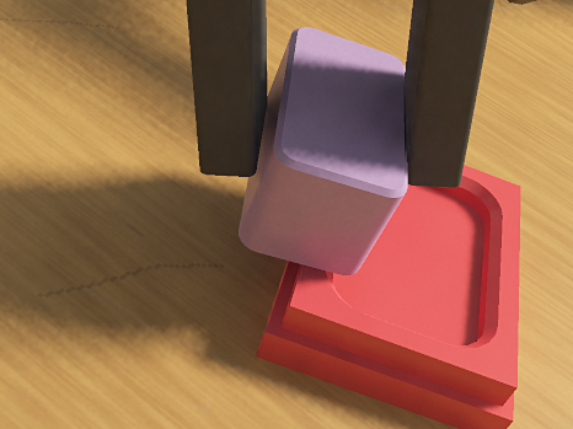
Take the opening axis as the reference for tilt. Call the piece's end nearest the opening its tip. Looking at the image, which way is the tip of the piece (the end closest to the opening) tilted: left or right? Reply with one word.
left

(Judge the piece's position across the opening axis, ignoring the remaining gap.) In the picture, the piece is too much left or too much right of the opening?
Too much left

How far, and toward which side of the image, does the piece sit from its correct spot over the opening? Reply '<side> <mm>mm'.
left 22.2mm

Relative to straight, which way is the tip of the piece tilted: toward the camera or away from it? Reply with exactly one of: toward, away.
away

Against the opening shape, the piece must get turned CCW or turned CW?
CW

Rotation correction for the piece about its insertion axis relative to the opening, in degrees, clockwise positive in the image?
+9
